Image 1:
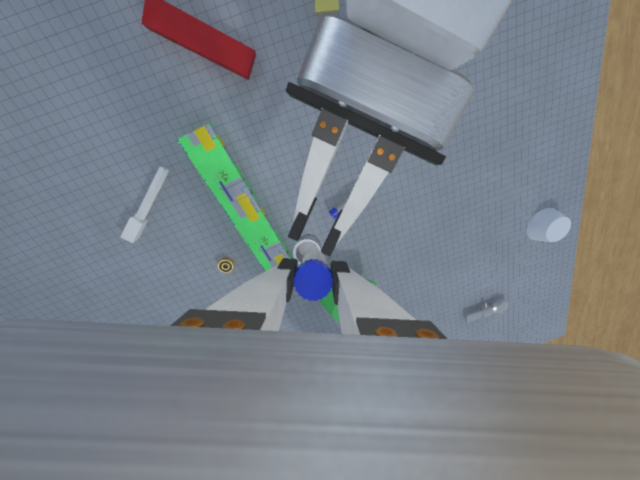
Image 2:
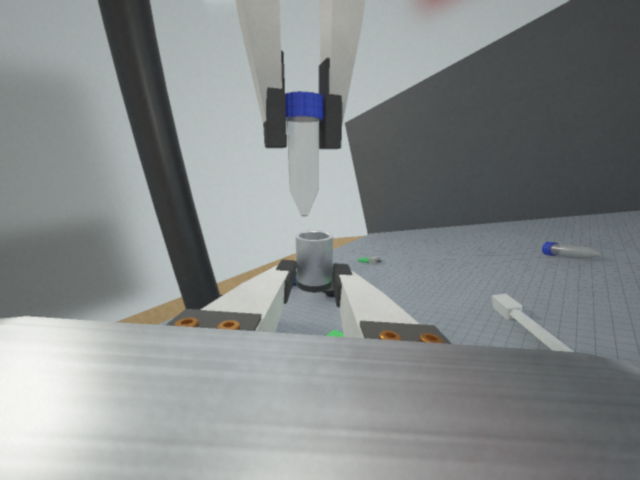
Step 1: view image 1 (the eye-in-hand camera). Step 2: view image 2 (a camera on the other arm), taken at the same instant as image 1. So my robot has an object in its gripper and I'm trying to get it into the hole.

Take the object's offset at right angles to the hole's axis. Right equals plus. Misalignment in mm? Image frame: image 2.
-5 mm
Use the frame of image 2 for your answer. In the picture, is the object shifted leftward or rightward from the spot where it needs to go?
It's shifted leftward.
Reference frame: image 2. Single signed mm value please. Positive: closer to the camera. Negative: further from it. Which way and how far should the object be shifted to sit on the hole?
-2
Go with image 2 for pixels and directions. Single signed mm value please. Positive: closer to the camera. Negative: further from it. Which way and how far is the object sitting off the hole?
2
